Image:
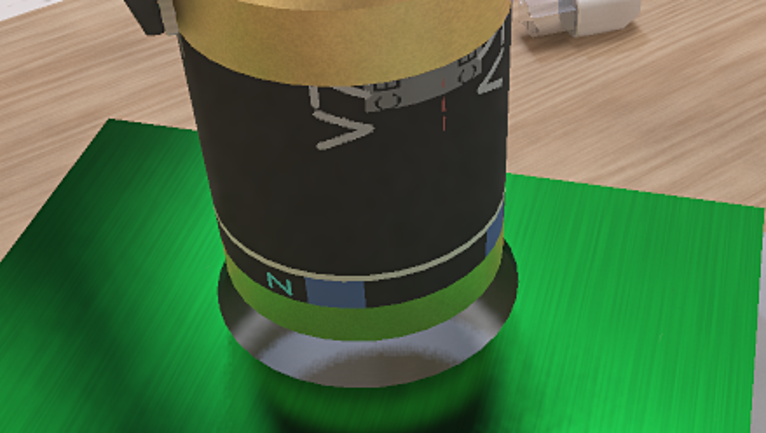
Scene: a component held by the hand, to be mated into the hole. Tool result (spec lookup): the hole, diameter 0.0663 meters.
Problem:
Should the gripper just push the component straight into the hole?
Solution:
Yes. It's lined up and straight, so slide it straight in.
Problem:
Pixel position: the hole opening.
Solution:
(368, 276)
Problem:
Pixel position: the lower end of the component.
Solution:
(365, 250)
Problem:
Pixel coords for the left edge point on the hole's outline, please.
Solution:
(217, 288)
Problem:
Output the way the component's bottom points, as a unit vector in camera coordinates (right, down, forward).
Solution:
[-0.01, 0.65, 0.76]
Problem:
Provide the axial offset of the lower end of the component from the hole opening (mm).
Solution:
7.1 mm
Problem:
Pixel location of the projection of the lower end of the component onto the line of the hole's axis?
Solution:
(366, 252)
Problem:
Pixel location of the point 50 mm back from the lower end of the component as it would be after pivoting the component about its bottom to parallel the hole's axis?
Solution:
(347, 38)
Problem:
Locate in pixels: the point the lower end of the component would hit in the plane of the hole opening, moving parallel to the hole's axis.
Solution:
(368, 275)
